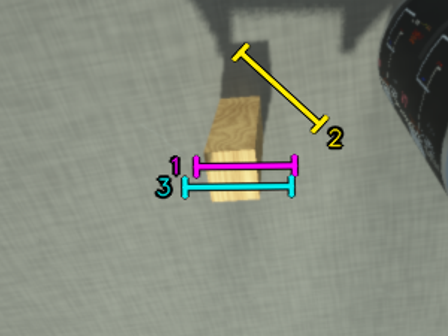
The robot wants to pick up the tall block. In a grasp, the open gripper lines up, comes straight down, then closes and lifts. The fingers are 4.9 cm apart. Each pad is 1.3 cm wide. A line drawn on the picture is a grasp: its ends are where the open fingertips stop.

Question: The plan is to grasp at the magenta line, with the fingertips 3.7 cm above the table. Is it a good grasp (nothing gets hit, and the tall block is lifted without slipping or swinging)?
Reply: Yes
